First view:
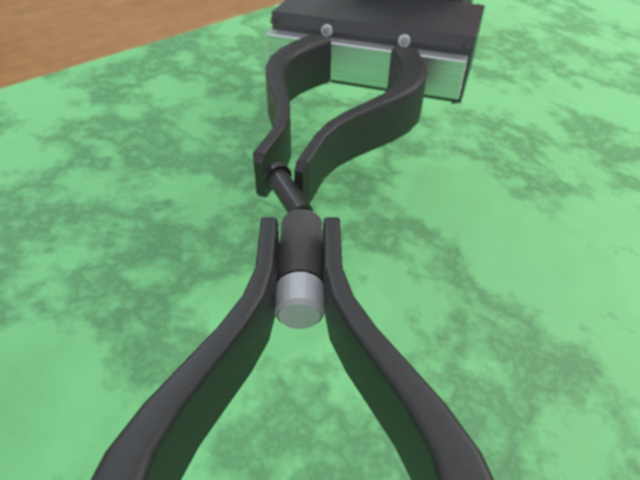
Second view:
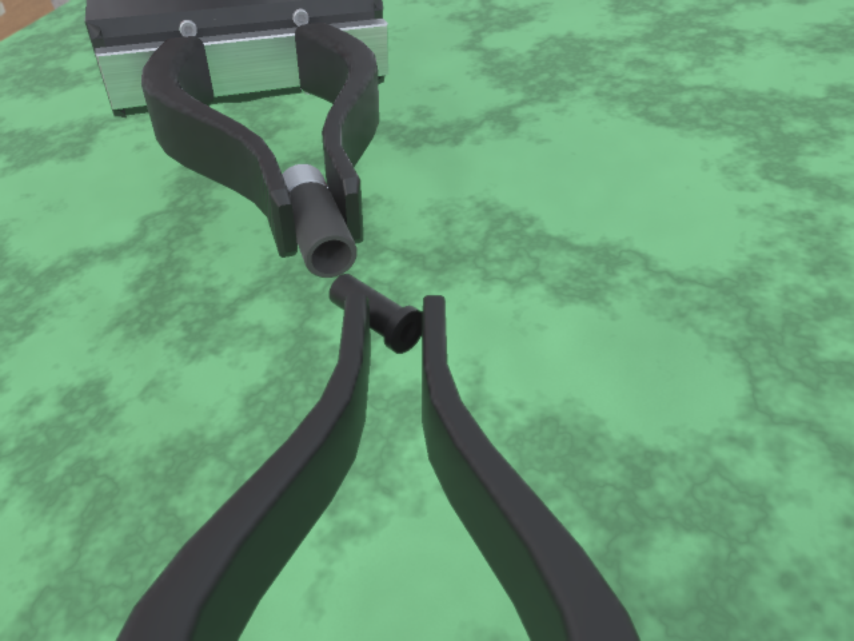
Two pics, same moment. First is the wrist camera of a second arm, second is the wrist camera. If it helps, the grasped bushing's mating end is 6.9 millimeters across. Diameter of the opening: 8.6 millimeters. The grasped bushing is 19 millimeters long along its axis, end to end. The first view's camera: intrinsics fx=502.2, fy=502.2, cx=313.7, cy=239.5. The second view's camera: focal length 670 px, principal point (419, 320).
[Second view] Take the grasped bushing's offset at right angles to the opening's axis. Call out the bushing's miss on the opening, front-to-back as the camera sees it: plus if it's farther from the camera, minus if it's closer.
+3 mm
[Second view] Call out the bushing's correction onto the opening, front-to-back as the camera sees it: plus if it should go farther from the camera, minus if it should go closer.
-3 mm
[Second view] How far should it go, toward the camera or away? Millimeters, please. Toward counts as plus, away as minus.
+3 mm
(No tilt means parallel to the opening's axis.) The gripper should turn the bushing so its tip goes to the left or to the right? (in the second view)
So the tip goes to the right.
